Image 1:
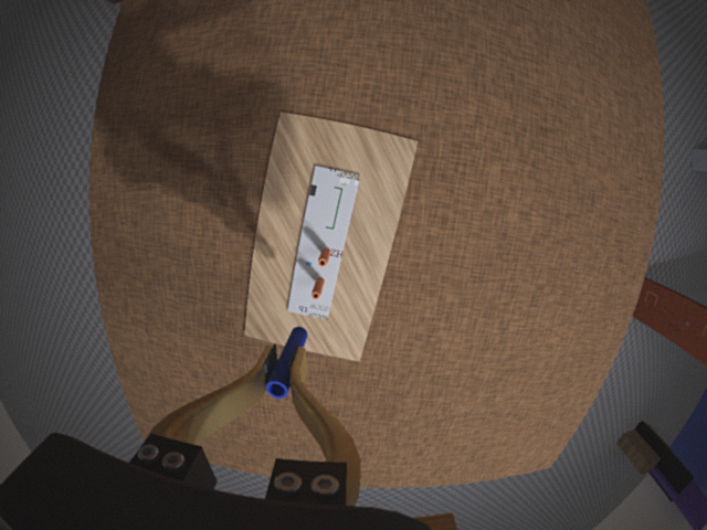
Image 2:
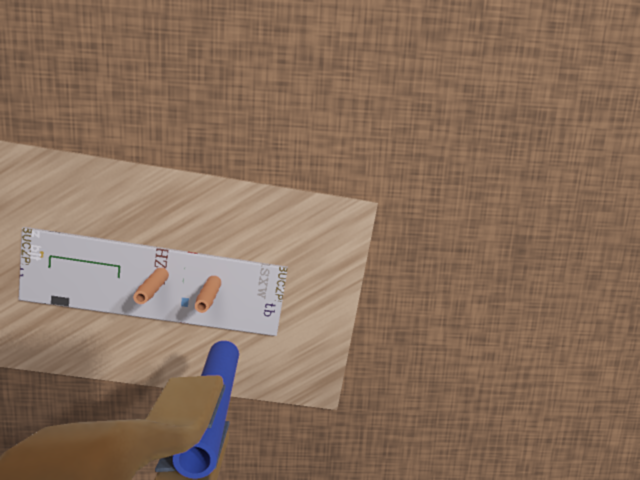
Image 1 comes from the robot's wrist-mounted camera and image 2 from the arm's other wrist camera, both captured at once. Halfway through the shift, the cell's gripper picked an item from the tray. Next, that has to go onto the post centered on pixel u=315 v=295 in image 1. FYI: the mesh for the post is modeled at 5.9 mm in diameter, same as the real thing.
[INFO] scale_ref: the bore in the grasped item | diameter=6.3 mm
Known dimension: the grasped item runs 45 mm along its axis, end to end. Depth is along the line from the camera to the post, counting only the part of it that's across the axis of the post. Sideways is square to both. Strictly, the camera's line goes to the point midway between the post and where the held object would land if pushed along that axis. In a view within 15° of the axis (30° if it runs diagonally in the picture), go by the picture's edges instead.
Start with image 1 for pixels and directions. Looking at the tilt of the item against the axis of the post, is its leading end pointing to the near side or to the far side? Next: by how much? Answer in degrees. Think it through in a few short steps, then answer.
Leading end at (299,333)
30 mm back along its center line: (286,367)
If it were straight, that would be at (288,367)
The difference has a component of 0.7 px to the far side
At about 1.83 px/mm, that's 0.7 / 1.83 = 0.4 mm
Its tail end leans asin(0.4 / 30) = 1° that way, so its leading end points to the near side
Final answer: Near side, 1°

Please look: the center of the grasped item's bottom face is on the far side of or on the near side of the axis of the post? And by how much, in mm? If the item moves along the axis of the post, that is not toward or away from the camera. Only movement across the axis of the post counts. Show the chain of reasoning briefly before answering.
Image 1: leading end at (299,333), post at (315,295)
Image 2: leading end at (224,353), post at (201,306)
Let g be the gap along the axis, d the offset away from image 1's camera, and s the offset to the right in image 1
s ≈ -1.7 mm
In image 1 it looks 20.9 mm out along the axis: 0.39 g + 0.92 d + 0.01 s = 20.9
In image 2 it looks 9.4 mm out along the axis: 0.38 g - 0.18 d - 0.91 s = 9.4
Solving: g = 26.2 mm, d = 11.6 mm
Final answer: Far side, 11.6 mm

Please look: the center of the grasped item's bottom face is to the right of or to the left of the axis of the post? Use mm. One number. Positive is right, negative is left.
-1.7

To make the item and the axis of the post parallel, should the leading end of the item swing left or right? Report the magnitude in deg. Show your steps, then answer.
Leading end at (299,333)
30 mm back along its center line: (286,367)
If it were straight, that would be at (288,367)
The difference has a component of 2.3 px left
At about 2.37 px/mm, that's 2.3 / 2.37 = 1.0 mm
Its tail end leans asin(1.0 / 30) = 2° that way, so its leading end points right
Final answer: Left, 2°
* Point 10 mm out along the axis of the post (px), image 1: (313,302)
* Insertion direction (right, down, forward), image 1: [0.00, -0.27, 0.96]
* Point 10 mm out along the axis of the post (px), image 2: (196,317)
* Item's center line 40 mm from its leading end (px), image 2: (199,442)
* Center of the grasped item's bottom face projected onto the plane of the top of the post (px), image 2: (234,319)
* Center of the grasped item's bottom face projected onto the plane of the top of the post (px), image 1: (307,312)

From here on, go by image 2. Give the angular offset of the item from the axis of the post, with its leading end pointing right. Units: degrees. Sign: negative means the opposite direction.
-1

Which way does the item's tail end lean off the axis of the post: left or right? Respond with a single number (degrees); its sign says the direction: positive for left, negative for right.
-1
